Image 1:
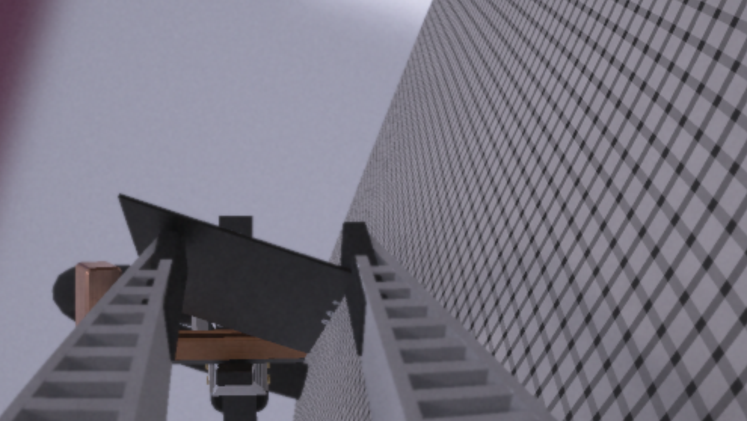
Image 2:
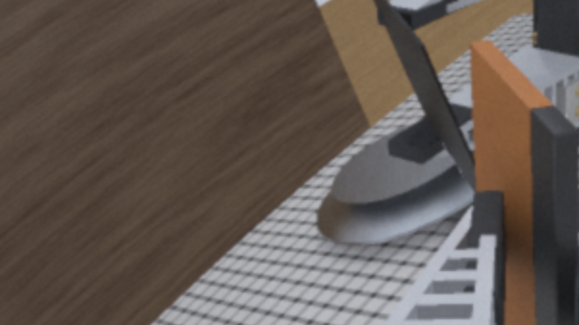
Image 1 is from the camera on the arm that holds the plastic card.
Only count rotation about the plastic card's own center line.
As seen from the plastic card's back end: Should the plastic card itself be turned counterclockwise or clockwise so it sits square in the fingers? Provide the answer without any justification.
counterclockwise
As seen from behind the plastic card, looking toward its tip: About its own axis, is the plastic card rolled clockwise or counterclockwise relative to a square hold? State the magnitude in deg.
clockwise, 19°
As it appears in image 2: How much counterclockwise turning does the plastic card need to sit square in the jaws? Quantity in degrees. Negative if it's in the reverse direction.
-19
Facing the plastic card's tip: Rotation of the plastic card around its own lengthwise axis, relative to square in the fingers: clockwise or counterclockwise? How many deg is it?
counterclockwise, 19°
